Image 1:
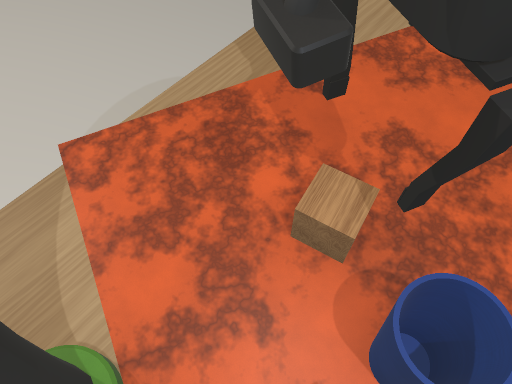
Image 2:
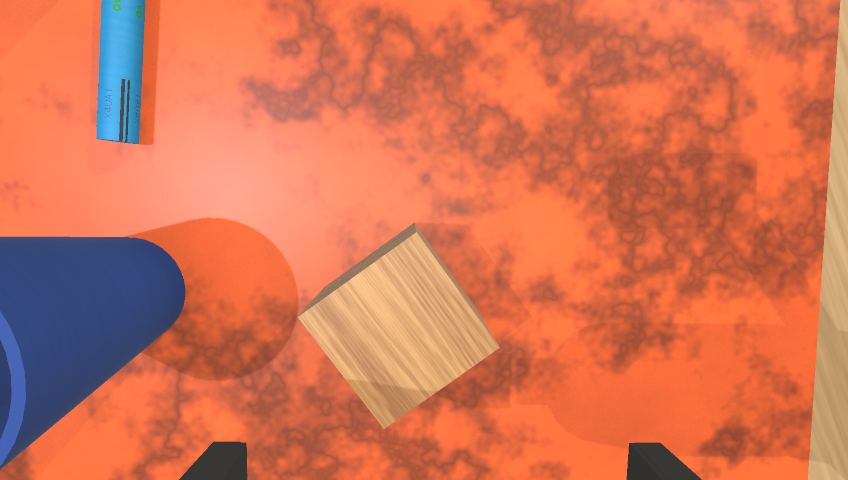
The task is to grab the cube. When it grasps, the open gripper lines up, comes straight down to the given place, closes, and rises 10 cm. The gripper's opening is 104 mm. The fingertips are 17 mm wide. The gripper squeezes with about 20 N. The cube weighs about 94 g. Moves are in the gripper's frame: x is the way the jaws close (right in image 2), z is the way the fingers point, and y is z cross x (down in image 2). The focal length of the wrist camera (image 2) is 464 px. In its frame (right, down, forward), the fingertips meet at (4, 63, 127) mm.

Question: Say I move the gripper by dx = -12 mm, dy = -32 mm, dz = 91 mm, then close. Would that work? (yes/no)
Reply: yes

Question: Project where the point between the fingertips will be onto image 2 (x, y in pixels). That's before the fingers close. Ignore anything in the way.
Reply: (401, 287)
